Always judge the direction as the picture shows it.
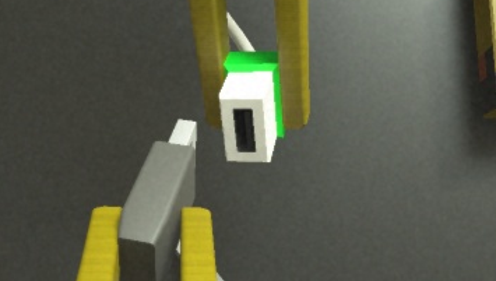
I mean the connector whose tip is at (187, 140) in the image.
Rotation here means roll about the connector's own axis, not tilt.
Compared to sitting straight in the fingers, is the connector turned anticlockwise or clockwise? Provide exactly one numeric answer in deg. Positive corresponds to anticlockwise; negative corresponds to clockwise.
0.8
